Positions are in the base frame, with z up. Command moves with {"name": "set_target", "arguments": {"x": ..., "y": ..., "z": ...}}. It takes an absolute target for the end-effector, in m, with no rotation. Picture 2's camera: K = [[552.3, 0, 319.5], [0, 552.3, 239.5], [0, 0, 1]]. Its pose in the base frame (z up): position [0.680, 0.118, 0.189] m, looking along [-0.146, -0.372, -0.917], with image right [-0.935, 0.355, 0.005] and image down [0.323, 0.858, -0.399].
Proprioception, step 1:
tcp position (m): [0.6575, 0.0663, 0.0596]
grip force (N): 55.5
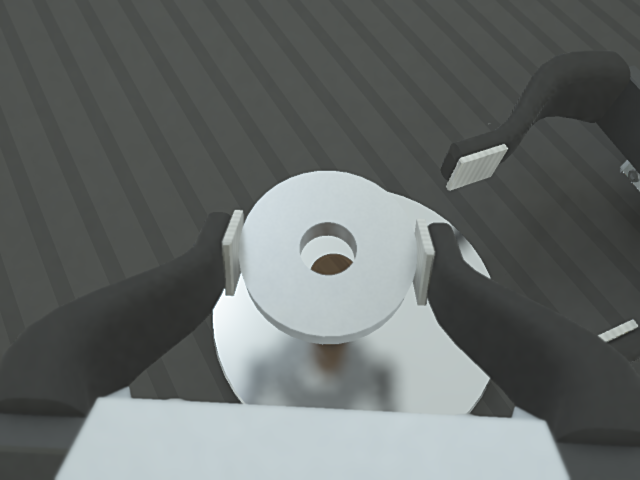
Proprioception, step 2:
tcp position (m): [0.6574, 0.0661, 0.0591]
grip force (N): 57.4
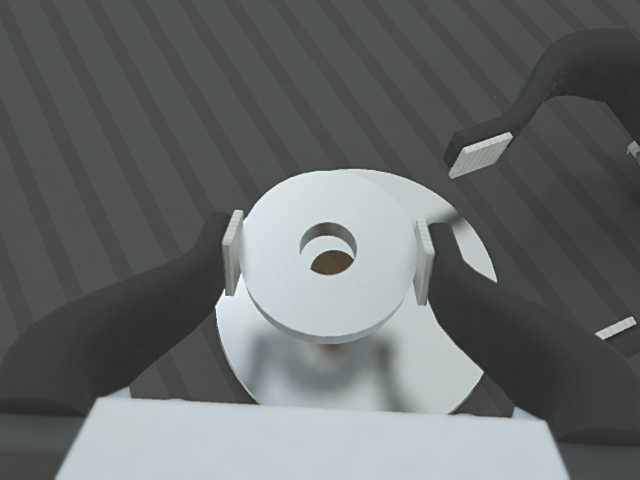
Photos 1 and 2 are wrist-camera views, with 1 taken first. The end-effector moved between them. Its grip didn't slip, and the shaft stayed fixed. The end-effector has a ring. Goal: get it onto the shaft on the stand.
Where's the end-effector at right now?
[0.6574, 0.0661, 0.0591]

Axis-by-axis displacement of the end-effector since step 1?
[-0.0001, -0.0002, -0.0005]
